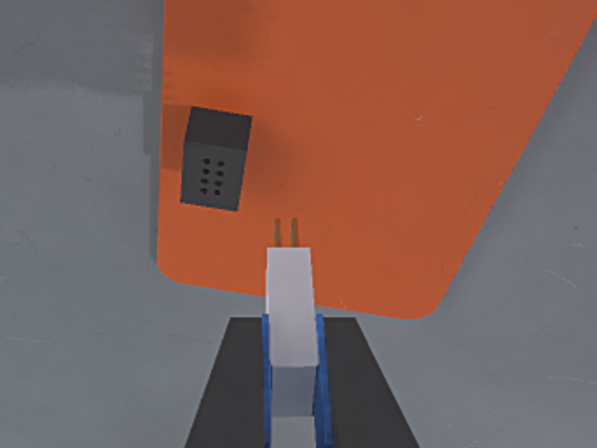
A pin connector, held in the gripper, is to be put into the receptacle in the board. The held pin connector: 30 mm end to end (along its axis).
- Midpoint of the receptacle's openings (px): [212, 178]
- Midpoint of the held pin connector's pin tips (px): [285, 239]
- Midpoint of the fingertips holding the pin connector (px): [290, 342]
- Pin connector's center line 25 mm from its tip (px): [291, 363]
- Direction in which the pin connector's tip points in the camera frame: [0.00, -0.75, 0.66]
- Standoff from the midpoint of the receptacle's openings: 22 mm
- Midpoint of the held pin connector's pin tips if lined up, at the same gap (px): [193, 276]
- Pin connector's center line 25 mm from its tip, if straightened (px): [268, 379]
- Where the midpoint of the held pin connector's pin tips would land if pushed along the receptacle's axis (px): [297, 137]

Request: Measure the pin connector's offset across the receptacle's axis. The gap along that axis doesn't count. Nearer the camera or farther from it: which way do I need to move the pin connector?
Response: Farther from it.

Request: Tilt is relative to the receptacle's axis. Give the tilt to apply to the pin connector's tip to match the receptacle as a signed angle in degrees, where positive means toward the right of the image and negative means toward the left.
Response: +6°

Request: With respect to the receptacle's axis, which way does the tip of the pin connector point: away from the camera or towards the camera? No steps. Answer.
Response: Away

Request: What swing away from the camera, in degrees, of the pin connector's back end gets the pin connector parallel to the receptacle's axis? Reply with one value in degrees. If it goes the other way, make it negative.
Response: 10

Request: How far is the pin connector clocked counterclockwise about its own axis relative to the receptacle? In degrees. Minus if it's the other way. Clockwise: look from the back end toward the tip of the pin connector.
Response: 7

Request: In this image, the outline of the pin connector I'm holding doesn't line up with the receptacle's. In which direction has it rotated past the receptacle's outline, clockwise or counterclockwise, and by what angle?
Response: Counterclockwise, 7°.
